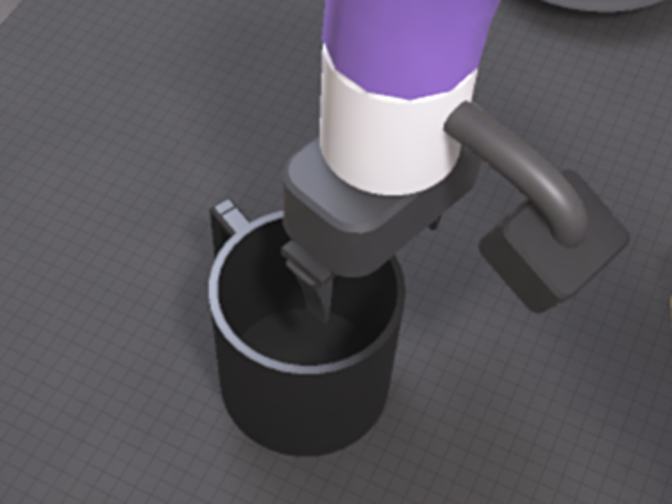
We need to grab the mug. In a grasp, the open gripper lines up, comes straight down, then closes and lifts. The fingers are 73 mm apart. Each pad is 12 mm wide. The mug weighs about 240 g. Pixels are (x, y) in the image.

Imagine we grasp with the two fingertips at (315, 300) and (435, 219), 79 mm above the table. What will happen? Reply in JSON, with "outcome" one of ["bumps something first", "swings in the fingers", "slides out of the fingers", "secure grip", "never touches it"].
{"outcome": "secure grip"}
